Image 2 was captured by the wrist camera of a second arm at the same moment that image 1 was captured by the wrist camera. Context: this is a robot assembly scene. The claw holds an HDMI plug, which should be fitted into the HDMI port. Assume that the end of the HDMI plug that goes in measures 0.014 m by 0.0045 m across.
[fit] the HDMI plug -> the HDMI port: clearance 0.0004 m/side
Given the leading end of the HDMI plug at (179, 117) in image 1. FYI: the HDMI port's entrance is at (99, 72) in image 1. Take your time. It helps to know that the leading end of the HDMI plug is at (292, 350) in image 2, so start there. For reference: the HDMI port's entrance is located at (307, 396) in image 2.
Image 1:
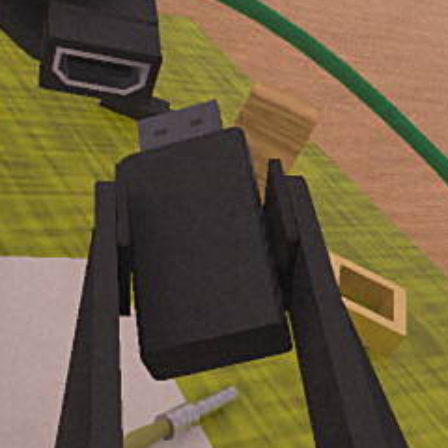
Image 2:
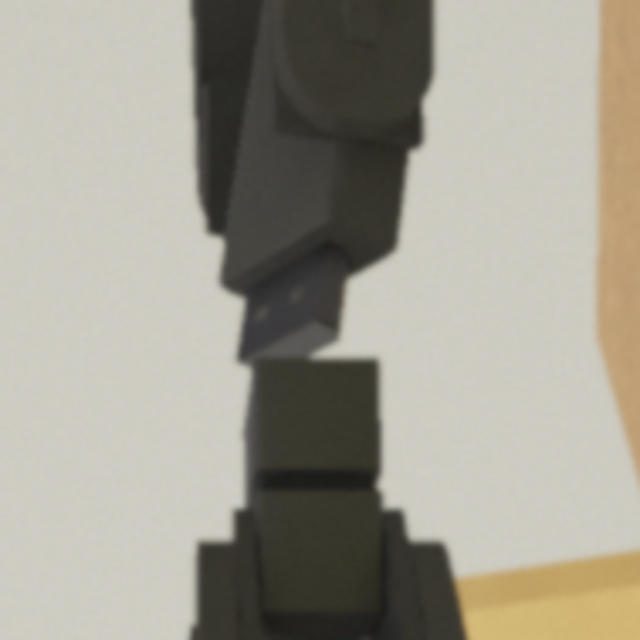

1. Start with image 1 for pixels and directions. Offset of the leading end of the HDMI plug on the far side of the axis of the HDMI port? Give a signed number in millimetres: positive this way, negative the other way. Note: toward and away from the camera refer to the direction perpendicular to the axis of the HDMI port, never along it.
3.8
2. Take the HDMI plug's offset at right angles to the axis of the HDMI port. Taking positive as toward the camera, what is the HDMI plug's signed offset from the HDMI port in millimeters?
-3.8 mm
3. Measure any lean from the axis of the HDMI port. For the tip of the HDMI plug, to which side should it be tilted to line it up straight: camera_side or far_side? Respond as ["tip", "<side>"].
["tip", "far_side"]
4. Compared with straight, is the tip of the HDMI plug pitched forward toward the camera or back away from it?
The tip is pitched forward toward the camera.
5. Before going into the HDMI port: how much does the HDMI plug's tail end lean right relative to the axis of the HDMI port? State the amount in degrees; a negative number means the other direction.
2
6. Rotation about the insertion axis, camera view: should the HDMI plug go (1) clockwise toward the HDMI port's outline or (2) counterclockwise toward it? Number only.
1
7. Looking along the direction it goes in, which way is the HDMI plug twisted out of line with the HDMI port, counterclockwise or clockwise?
It's twisted 32° counterclockwise out of line.
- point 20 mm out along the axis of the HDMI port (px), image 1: (100, 141)
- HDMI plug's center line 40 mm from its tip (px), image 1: (211, 316)
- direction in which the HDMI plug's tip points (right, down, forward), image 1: [-0.08, -0.79, 0.61]
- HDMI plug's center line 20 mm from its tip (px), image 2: (317, 177)
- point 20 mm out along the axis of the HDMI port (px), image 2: (303, 193)
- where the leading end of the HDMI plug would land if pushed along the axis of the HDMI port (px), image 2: (293, 443)
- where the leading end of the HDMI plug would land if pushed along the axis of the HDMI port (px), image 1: (175, 85)
